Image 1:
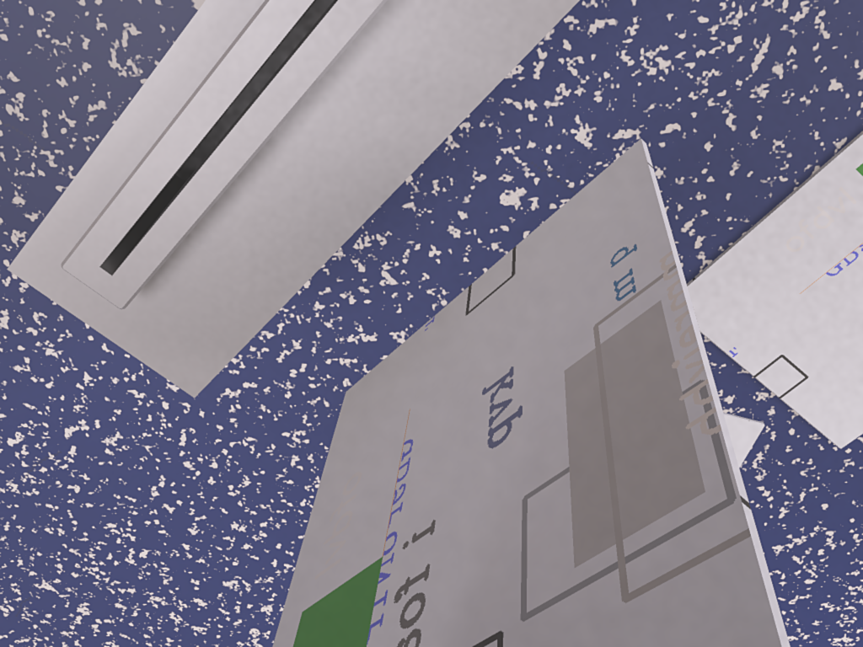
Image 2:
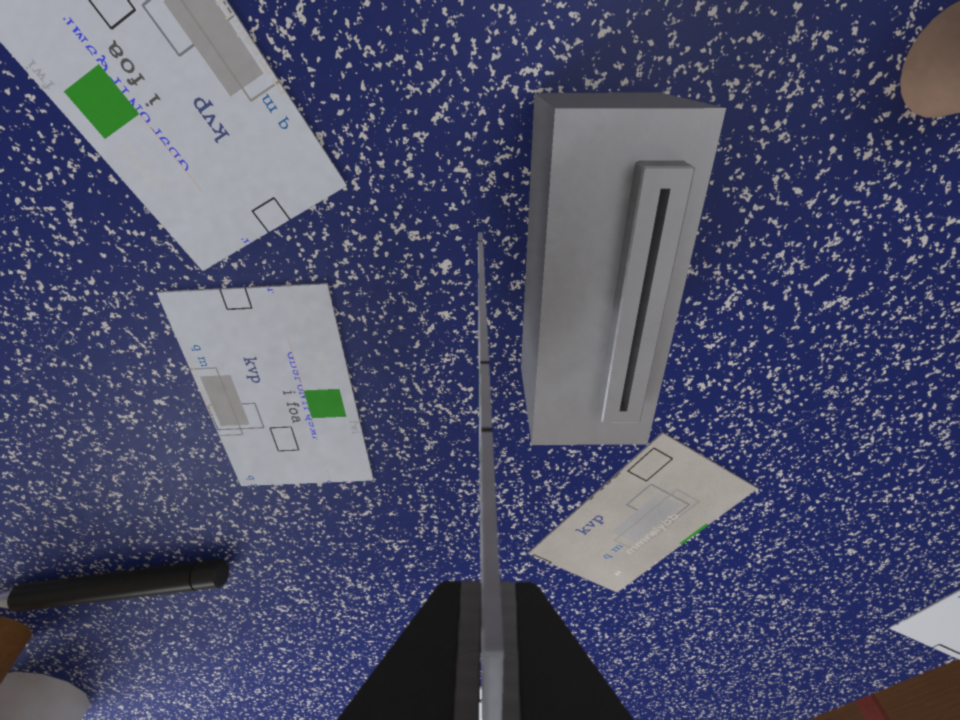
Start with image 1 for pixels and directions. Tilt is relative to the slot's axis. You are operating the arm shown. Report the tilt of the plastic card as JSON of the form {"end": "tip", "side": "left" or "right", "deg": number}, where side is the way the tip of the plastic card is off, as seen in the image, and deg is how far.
{"end": "tip", "side": "right", "deg": 2}

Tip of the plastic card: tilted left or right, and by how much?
Right by 2°

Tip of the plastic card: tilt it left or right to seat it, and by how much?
Left by 2°

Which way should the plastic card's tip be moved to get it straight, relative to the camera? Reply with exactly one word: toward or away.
away

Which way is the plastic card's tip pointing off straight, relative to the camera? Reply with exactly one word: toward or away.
toward

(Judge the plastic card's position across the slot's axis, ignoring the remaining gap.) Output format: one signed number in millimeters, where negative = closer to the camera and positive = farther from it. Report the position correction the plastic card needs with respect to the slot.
-8.2

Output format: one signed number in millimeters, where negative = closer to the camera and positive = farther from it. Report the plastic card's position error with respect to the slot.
8.2

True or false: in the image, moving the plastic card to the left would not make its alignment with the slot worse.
True

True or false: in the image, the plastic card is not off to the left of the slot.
True
